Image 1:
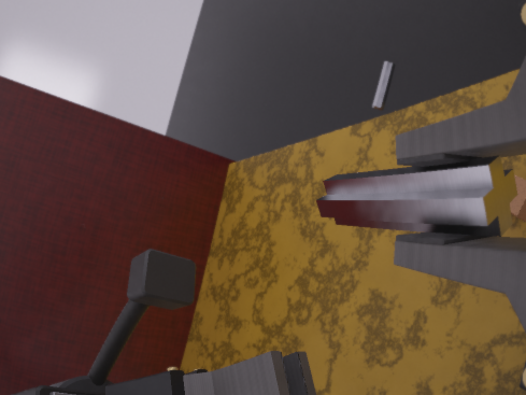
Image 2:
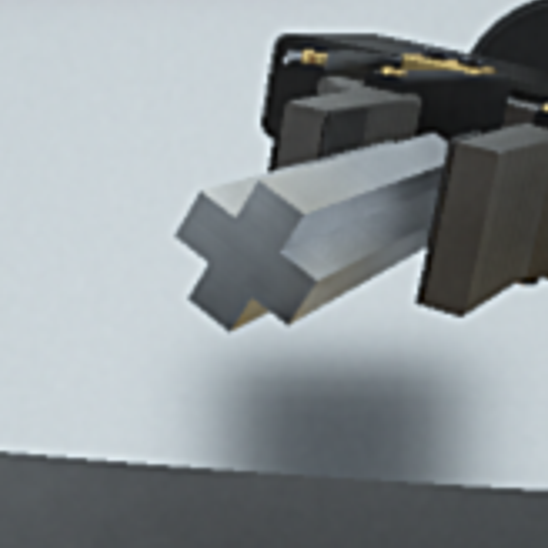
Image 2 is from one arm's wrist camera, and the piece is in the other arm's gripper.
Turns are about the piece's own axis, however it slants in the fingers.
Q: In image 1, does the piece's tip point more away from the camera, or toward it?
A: Away
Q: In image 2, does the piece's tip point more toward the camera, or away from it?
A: Toward
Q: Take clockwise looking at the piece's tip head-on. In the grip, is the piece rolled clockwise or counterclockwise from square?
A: Clockwise
